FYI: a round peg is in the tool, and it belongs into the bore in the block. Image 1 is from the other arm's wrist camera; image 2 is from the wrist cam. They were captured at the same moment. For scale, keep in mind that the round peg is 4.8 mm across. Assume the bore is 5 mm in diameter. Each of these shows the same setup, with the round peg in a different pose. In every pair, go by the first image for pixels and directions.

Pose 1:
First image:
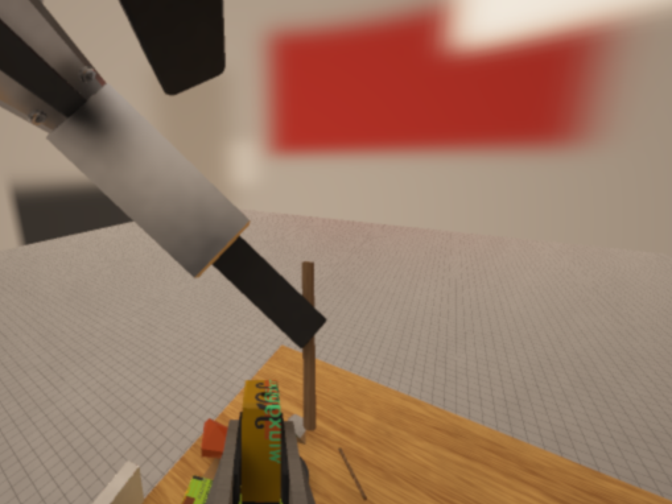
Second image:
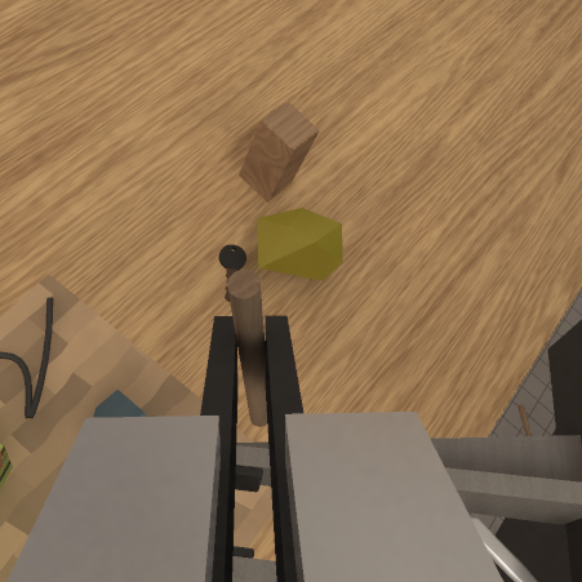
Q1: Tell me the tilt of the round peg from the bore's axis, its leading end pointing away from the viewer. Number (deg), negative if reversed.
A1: -3
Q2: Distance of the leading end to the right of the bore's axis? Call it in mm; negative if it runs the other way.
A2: 17.7
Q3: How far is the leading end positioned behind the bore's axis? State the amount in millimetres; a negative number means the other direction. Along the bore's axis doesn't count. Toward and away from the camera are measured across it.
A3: -19.2
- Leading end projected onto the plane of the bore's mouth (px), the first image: (309, 427)

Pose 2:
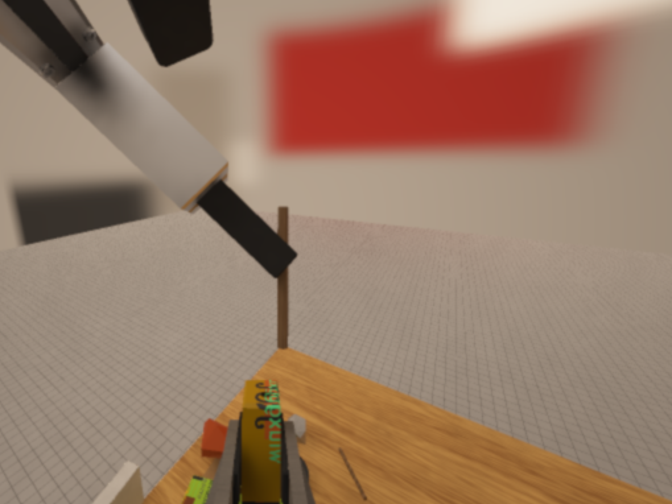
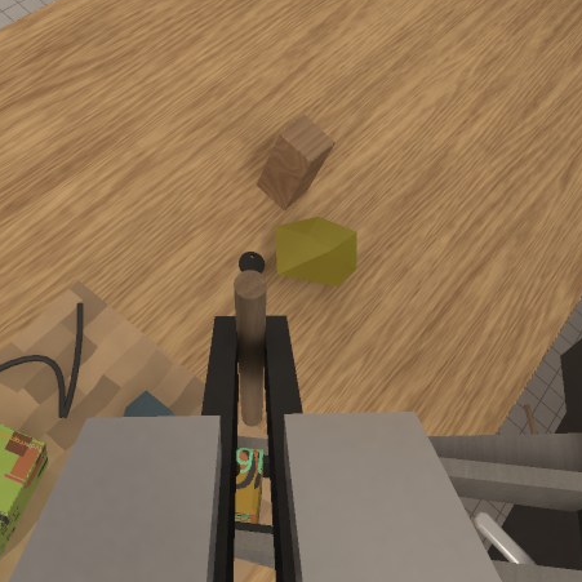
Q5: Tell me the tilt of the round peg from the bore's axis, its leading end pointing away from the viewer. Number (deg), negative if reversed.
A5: 0
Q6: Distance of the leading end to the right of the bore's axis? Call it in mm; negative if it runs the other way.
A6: 7.2
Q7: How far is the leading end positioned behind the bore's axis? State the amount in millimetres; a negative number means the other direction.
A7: -4.5
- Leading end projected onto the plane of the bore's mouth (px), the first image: (282, 401)

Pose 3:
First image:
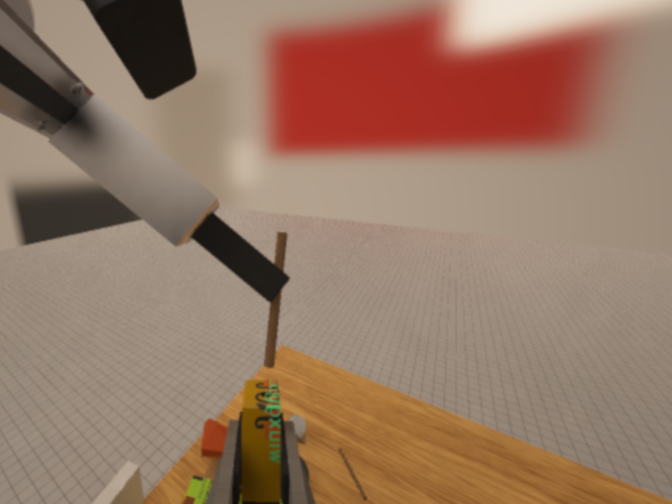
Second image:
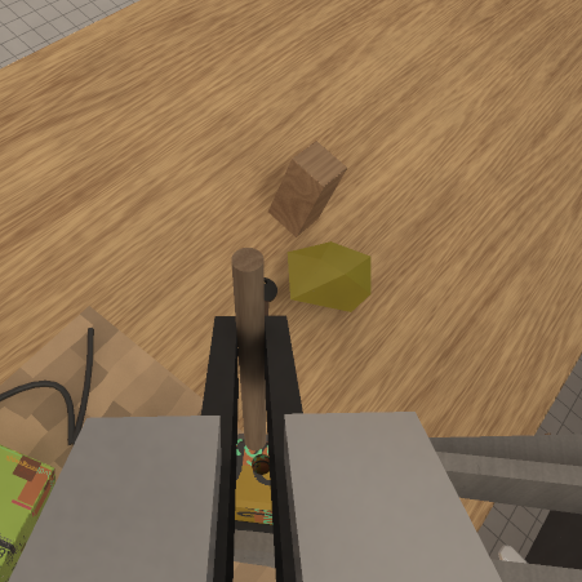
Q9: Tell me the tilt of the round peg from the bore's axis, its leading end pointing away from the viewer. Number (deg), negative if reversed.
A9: -1
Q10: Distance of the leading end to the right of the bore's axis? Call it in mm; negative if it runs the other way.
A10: 1.2
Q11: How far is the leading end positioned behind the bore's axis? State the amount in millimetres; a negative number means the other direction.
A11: 1.7
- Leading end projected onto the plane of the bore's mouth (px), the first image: (268, 392)
